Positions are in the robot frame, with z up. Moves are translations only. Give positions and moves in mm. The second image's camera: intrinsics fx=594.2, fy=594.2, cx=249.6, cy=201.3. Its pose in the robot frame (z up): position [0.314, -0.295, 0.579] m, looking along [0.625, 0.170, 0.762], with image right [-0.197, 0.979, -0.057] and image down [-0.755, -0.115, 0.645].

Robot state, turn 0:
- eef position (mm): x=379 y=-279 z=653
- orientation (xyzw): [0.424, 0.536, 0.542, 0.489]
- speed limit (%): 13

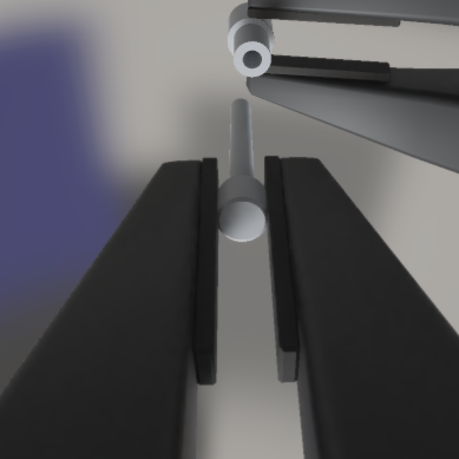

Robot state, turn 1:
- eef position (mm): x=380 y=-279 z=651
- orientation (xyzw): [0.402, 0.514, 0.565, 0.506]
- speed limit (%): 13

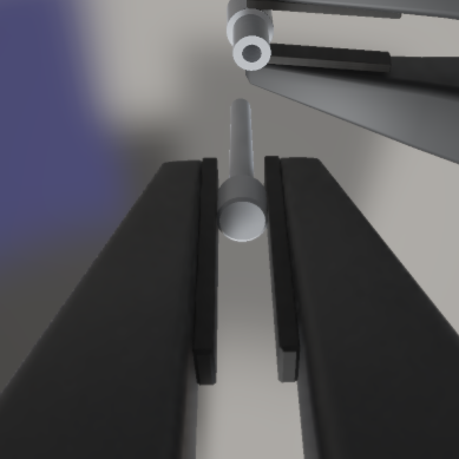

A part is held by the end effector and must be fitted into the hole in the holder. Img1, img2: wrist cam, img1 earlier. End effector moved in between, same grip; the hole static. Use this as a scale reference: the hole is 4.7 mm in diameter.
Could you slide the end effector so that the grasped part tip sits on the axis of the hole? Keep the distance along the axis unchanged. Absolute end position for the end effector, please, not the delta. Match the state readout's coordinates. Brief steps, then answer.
Now at x=380 y=-279 z=651
Move by x=0 y=3 z=-3
x: 380 + 0 = 380
y: -279 + 3 = -276
z: 651 - 3 = 648
=> x=380 y=-276 z=648
